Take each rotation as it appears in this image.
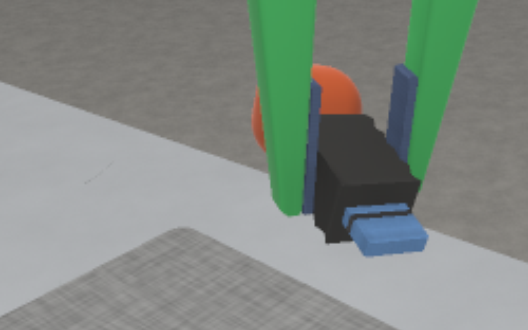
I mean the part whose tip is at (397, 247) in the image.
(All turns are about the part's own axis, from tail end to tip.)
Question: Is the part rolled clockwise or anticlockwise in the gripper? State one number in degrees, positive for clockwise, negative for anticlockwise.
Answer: +6
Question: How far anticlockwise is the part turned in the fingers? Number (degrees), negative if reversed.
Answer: -6
